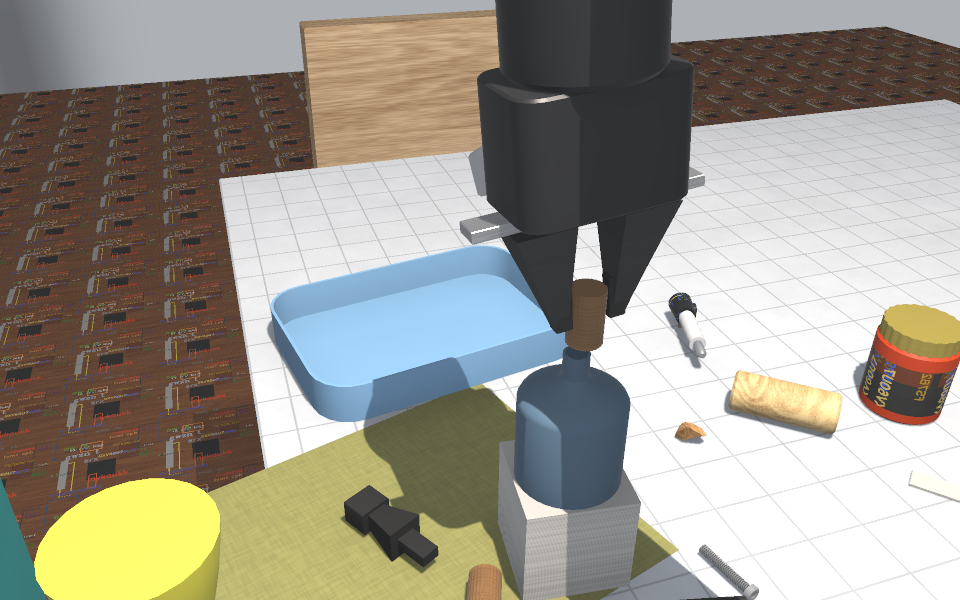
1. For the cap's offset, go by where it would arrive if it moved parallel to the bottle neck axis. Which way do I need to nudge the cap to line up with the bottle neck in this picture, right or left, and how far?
Left, 3.0 mm
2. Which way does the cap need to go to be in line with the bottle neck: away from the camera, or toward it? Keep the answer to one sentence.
It needs to go away from the camera.
